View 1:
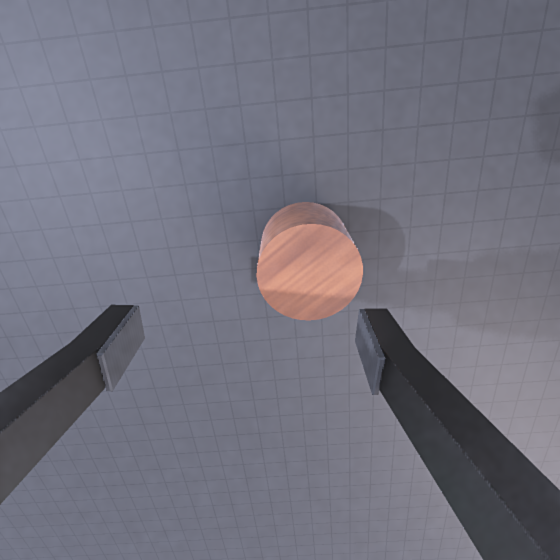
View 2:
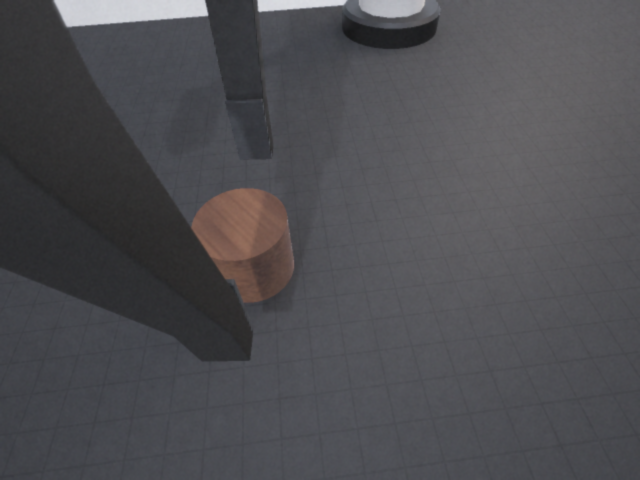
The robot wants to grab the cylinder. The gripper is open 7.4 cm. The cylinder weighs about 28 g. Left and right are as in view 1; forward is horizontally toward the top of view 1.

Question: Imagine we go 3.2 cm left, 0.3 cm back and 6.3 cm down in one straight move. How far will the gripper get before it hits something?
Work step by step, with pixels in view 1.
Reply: Path of the gripper's tip: (249, 323) to (198, 261)
Height above the table: 5.5 cm to -0.7 cm
After 2.4 cm, a finger hits the cylinder at (321, 284).
Answer: About 2.4 cm
